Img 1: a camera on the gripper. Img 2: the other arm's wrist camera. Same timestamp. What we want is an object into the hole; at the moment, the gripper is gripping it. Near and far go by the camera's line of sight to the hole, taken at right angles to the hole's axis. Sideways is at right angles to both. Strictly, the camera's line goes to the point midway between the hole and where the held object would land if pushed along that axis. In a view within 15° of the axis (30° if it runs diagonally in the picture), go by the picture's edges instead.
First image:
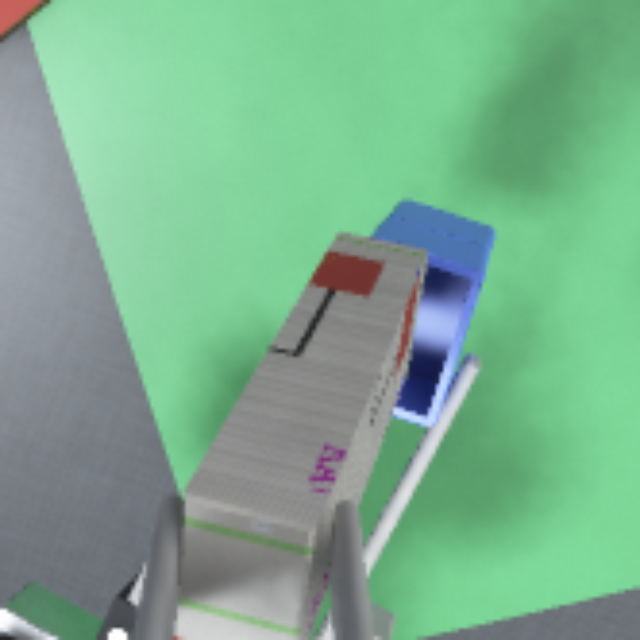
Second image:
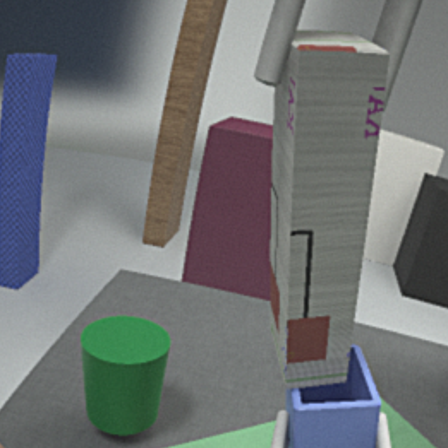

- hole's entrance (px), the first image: [401, 333]
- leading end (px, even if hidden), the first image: [374, 302]
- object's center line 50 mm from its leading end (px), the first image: [311, 438]
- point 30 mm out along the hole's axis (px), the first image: [380, 376]
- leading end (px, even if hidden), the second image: [306, 355]
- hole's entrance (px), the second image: [330, 373]
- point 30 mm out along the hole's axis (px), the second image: [334, 277]
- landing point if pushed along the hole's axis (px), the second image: [305, 365]
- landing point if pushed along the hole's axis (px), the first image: [377, 298]
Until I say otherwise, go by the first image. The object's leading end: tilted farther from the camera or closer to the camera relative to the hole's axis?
closer
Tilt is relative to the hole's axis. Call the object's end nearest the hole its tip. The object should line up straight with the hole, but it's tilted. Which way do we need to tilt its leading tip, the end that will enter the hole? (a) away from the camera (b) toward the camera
a
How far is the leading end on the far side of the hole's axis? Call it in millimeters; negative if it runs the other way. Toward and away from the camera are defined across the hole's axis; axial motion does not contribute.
-3.6
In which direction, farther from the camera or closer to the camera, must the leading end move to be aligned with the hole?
farther
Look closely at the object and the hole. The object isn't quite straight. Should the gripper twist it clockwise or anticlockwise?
clockwise
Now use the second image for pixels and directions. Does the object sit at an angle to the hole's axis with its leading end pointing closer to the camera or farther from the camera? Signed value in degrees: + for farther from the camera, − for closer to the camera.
12
